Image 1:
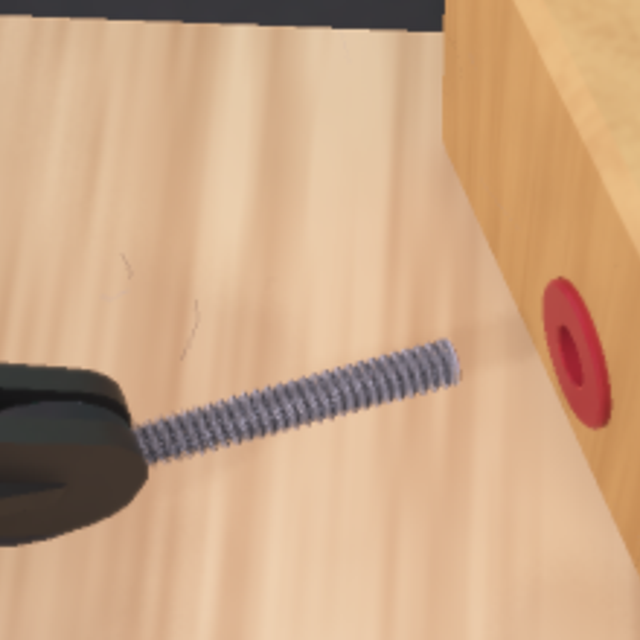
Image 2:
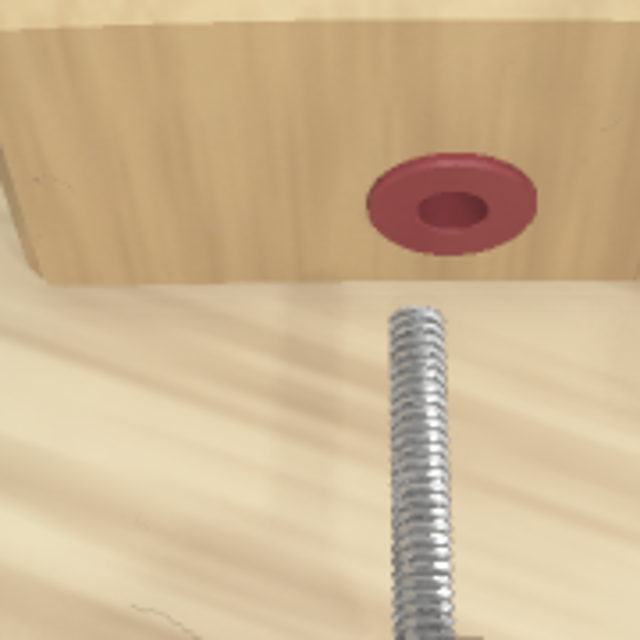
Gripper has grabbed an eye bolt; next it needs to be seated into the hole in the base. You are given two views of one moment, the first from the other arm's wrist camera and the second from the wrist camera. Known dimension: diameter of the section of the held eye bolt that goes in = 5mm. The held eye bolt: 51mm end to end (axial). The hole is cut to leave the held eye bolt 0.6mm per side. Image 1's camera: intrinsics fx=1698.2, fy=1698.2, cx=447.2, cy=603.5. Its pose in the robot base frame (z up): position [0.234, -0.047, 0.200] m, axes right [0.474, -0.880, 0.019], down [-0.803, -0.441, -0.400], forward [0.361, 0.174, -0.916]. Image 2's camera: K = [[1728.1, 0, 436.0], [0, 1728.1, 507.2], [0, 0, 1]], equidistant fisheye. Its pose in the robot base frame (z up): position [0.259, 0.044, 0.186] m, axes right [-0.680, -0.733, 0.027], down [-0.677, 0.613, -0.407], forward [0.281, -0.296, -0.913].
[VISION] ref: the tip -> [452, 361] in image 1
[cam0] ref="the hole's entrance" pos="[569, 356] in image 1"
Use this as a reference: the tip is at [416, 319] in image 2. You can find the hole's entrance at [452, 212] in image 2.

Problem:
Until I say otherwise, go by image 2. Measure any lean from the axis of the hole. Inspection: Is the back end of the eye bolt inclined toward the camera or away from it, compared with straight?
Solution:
The back end is inclined 3° toward the camera.
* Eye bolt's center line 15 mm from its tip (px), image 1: [305, 401]
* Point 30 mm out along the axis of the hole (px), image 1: [274, 448]
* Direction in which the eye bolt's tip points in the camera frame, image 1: [0.94, -0.28, 0.21]
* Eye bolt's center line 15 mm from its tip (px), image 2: [420, 474]
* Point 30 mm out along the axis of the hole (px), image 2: [463, 524]
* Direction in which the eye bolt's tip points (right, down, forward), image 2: [-0.03, -0.89, 0.46]
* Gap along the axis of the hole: 10.9 mm
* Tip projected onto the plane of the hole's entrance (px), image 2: [414, 213]
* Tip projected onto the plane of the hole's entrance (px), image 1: [556, 329]
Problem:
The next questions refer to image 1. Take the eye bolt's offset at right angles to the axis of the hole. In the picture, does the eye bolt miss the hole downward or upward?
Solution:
It misses upward in the picture.
